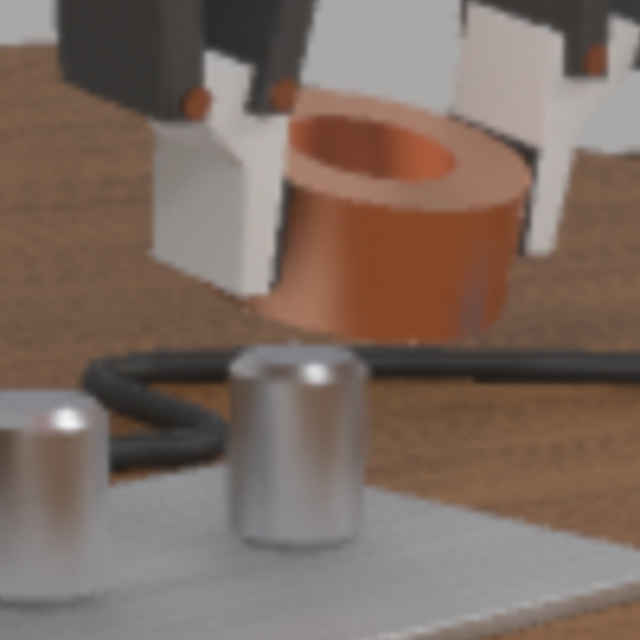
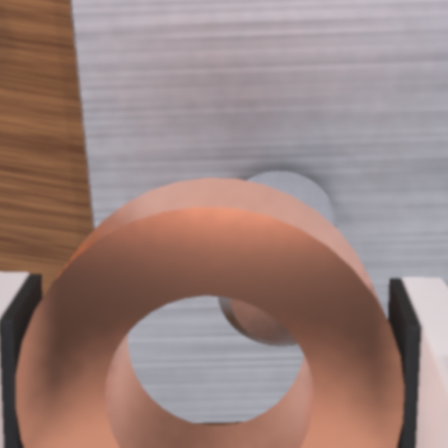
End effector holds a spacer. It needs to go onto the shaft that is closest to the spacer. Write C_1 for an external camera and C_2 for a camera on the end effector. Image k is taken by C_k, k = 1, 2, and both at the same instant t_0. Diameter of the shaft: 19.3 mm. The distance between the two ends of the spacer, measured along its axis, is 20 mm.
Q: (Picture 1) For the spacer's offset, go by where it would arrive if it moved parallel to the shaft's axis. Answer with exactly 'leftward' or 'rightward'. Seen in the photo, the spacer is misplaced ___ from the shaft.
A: rightward
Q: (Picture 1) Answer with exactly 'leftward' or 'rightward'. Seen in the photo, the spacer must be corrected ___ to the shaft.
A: leftward
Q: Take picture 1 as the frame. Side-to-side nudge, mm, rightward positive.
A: -6.0 mm
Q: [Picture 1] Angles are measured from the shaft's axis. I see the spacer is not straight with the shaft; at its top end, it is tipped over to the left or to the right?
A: It is tipped to the right.
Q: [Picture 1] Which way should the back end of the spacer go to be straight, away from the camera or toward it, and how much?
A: Away from the camera, 10 degrees.
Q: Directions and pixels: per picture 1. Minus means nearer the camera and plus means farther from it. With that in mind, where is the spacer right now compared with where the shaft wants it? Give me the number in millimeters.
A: +7.2 mm
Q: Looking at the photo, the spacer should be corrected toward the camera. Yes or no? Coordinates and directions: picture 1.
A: Yes
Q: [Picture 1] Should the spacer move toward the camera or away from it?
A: toward
